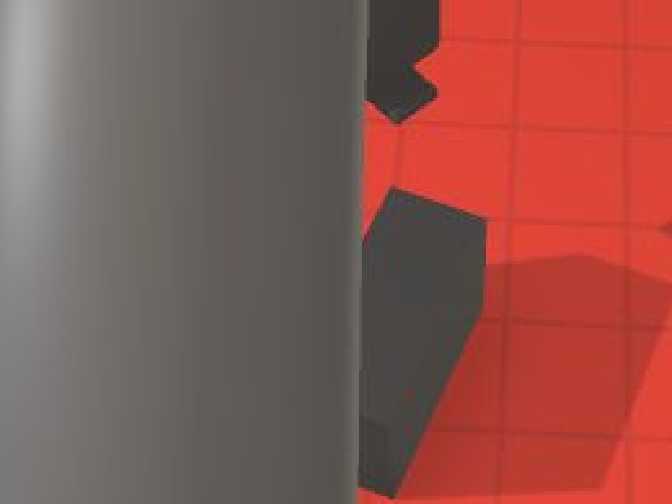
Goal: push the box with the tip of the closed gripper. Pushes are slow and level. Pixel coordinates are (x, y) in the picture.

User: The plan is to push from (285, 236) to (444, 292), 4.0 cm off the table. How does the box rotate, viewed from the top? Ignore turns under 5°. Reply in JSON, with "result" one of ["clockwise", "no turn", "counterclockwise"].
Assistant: {"result": "clockwise"}
